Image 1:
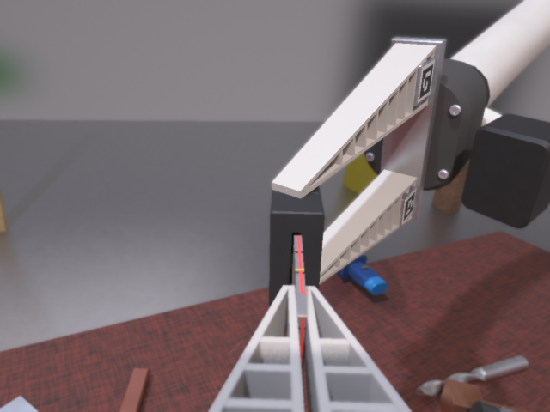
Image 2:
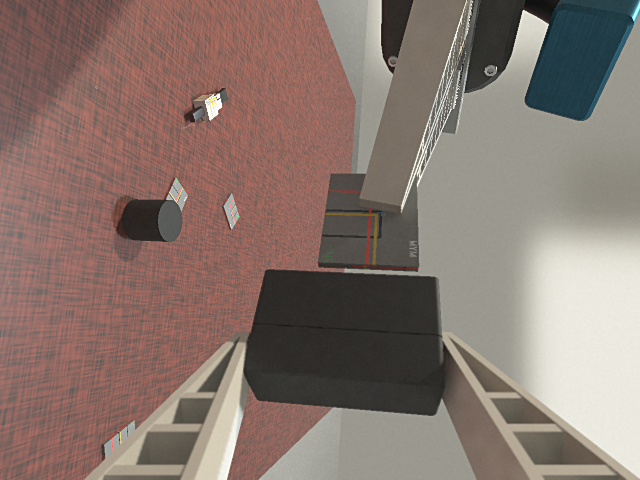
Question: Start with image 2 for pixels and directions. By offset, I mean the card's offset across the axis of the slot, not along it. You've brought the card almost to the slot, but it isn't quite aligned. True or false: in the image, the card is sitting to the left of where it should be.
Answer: False
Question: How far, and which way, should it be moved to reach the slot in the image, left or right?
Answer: 4 mm left
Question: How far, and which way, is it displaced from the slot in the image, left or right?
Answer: 4 mm right
